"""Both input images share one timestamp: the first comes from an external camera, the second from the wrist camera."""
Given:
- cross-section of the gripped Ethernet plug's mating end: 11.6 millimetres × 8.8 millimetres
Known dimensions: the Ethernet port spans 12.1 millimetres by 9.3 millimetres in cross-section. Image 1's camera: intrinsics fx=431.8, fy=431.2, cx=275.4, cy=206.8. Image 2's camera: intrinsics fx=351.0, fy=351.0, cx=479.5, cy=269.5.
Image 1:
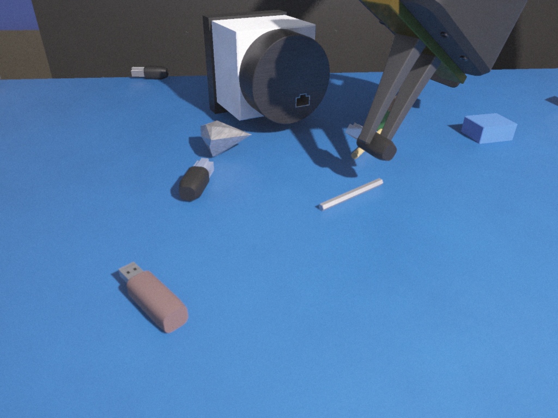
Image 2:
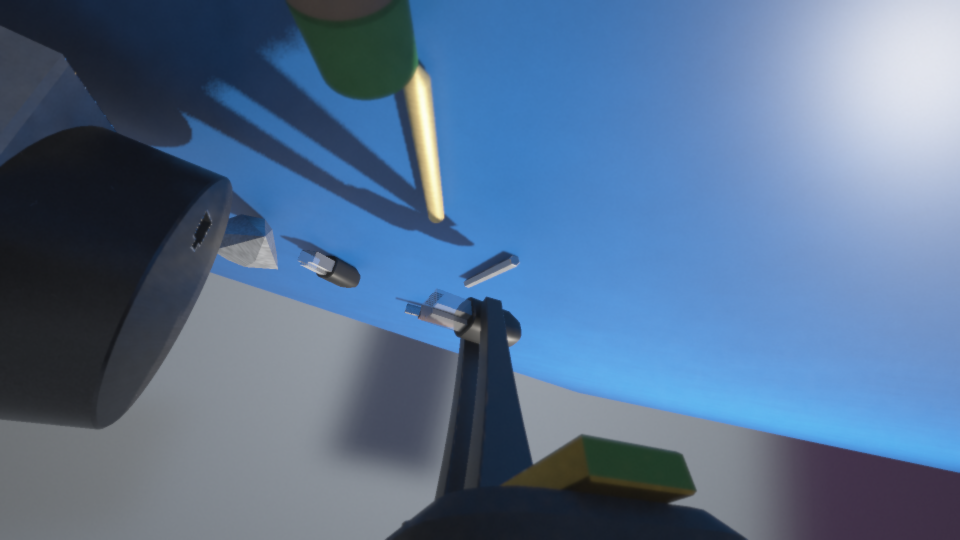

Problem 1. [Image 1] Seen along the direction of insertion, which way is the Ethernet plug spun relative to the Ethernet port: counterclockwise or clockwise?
It's spun clockwise.
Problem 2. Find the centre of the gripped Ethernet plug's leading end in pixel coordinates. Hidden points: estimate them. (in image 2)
(428, 304)
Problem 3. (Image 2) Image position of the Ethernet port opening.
(203, 228)
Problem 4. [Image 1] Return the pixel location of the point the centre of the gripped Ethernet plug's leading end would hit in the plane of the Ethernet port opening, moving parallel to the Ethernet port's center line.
(302, 101)
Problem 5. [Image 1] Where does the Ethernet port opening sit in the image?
(302, 101)
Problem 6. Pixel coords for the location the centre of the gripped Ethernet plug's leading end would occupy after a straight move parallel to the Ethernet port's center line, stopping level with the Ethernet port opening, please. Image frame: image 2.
(203, 228)
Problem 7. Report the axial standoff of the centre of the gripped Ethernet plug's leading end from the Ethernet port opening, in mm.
68
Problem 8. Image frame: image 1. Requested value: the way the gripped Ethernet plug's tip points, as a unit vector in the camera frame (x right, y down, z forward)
[-0.44, -0.48, 0.75]
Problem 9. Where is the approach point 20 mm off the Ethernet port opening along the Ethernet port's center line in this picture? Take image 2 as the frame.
(283, 255)
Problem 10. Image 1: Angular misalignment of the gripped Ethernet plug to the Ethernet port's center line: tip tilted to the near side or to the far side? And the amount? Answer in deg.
1 degree to the far side
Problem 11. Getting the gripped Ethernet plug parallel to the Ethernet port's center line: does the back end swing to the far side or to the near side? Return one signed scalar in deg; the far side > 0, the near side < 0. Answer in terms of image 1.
1
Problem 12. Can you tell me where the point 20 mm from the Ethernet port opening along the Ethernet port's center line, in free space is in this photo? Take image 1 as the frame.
(315, 109)
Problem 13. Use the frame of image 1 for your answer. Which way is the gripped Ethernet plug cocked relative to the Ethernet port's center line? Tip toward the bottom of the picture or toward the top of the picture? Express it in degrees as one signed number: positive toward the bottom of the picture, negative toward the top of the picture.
-1
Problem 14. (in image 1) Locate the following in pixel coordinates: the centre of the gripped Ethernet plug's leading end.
(352, 130)
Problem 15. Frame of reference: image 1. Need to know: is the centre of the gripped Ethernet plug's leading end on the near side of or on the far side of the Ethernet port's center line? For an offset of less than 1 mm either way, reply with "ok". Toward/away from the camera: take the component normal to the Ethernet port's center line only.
ok
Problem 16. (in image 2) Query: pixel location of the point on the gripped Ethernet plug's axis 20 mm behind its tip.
(473, 320)
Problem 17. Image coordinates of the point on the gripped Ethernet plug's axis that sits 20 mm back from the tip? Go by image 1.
(370, 141)
